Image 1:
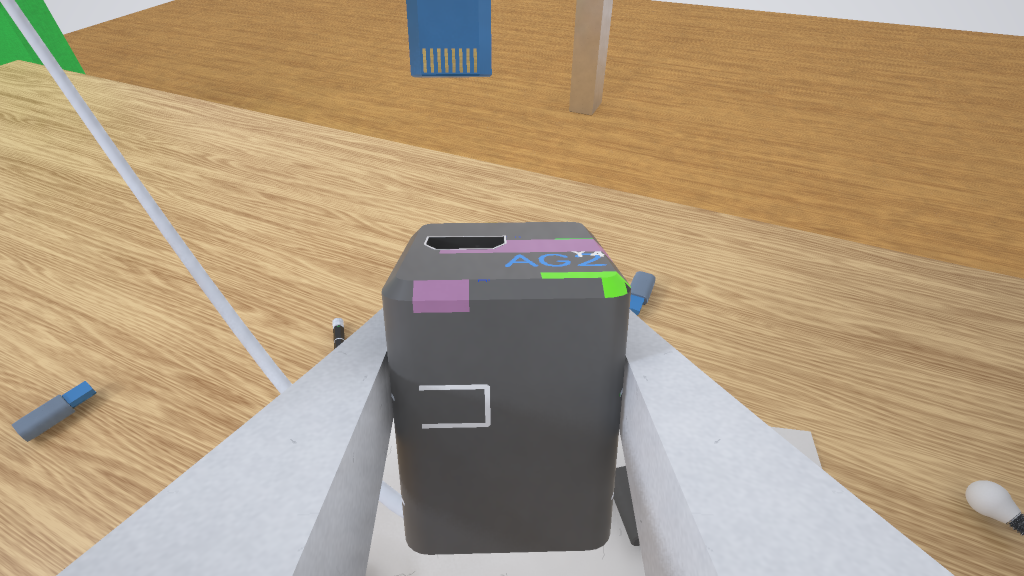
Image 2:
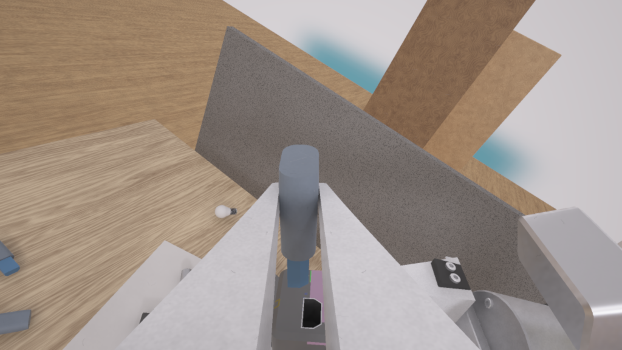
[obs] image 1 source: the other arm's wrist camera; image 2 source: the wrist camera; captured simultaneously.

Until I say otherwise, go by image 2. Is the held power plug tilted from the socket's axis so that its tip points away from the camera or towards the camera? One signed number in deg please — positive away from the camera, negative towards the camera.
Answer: 0.0
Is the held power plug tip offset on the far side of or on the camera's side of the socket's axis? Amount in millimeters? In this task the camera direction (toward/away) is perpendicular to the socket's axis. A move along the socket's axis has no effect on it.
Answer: camera's side, 1.4 mm
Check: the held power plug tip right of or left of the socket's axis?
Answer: left
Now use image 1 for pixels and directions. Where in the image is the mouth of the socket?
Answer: (465, 242)
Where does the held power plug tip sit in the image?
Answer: (451, 76)
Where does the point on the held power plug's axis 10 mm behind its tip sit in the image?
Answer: (449, 9)
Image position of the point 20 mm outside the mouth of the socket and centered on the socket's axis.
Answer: (461, 124)
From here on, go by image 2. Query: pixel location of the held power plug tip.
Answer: (298, 273)
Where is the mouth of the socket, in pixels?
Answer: (312, 312)
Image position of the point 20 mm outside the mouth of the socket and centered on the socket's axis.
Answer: (313, 283)
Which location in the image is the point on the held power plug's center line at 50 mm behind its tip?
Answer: (299, 161)
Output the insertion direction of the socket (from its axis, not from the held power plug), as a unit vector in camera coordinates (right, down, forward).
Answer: [-0.02, 0.84, 0.55]
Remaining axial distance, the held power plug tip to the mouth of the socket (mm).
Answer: 27.4 mm
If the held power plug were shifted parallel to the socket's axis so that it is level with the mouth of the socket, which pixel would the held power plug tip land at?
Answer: (298, 315)
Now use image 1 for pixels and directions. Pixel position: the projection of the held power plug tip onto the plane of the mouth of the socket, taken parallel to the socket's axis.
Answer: (458, 234)
